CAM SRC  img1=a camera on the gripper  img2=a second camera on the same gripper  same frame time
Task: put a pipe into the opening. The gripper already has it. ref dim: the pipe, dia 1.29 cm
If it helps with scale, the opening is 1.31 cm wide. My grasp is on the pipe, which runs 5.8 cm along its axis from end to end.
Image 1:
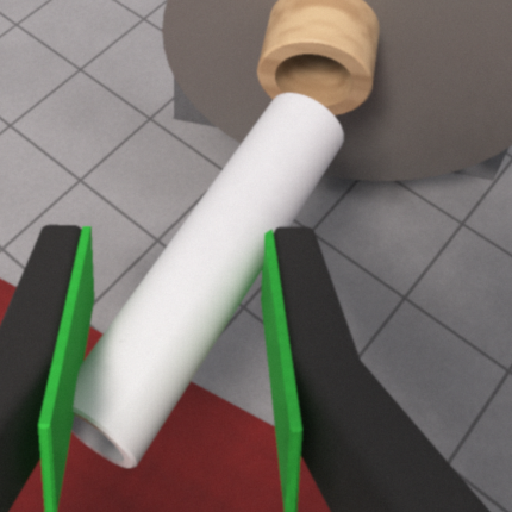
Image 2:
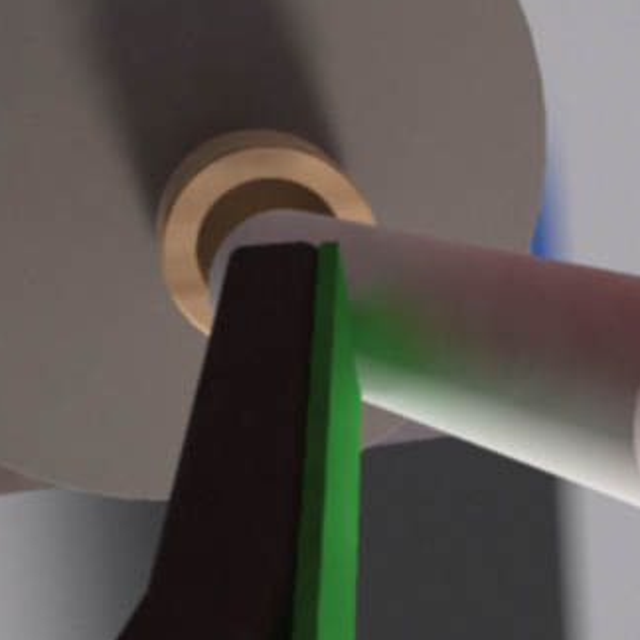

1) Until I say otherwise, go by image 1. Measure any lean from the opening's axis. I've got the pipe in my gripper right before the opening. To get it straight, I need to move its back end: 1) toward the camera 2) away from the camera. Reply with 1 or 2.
1

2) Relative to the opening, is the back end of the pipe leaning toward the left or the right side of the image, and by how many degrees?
Toward the left side, 19 degrees

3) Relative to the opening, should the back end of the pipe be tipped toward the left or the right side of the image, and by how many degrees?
Toward the right side, 19 degrees

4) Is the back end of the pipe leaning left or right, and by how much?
Left, 19°

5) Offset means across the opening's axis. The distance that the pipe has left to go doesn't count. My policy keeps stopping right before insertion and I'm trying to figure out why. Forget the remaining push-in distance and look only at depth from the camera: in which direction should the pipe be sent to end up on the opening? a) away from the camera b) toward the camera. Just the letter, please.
a

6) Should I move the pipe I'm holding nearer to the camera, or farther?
I should move it farther.
